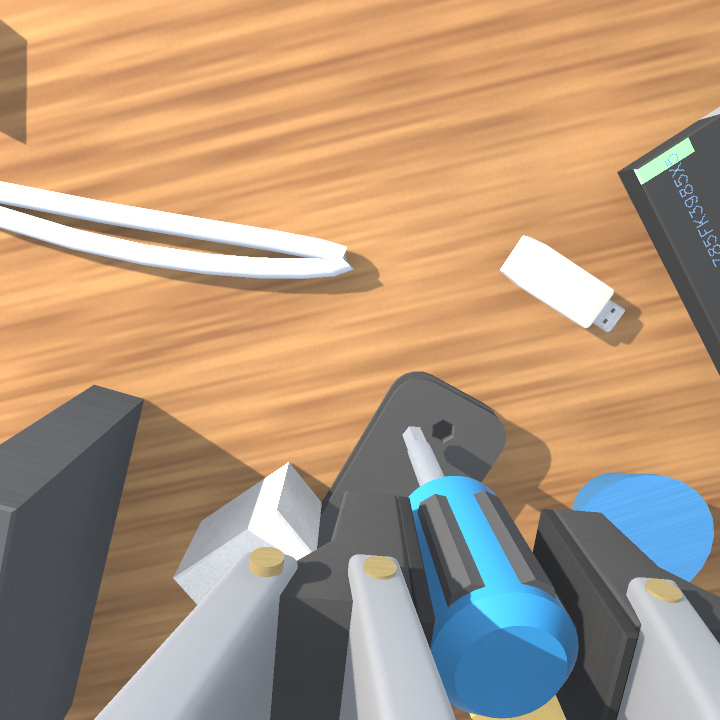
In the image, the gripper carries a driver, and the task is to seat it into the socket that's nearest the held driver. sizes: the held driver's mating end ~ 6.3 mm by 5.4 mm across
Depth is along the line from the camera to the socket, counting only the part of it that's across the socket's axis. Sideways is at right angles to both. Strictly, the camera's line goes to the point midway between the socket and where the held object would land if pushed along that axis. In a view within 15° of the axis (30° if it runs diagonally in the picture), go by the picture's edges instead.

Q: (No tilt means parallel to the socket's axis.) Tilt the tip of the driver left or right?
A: Right

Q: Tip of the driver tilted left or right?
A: Left

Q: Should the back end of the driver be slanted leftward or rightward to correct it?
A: It should be slanted leftward.

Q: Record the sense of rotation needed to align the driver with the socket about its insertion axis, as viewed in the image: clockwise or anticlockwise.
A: clockwise

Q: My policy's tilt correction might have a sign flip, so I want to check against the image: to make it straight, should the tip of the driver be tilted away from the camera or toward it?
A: The tip should be tilted away from the camera.

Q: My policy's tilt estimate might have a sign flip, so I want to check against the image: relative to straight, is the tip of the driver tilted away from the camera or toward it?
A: The tip is tilted toward the camera.

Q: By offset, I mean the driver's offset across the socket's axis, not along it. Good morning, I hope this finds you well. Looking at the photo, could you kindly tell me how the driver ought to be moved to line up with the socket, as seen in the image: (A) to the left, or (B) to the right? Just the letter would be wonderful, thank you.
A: B

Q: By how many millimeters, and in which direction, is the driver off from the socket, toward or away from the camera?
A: 4.8 mm toward the camera

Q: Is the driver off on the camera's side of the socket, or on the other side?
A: the camera's side

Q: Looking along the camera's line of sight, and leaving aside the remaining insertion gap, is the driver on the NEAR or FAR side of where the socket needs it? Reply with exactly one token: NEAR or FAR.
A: NEAR
